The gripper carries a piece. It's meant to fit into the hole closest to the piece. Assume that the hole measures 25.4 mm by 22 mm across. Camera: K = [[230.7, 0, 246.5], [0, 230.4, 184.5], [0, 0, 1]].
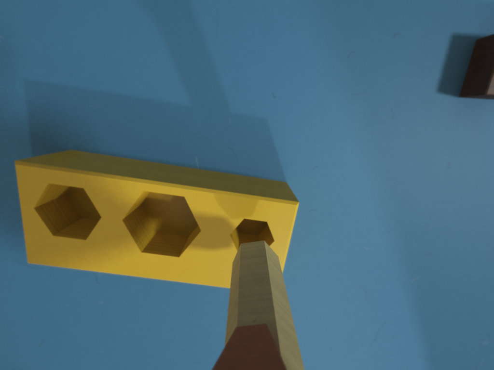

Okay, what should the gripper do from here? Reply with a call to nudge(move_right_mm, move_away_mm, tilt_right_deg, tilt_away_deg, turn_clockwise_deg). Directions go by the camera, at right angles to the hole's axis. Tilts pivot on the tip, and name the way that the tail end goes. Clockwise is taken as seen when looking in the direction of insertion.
nudge(-0.9, -0.4, 0, 0, 18)
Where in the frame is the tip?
(255,259)
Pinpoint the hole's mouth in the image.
(252,237)
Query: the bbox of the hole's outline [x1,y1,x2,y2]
[230, 218, 273, 255]
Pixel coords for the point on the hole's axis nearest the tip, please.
(253,259)
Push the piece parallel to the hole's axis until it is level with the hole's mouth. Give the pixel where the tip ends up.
(253,238)
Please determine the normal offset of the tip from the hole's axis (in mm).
0.9
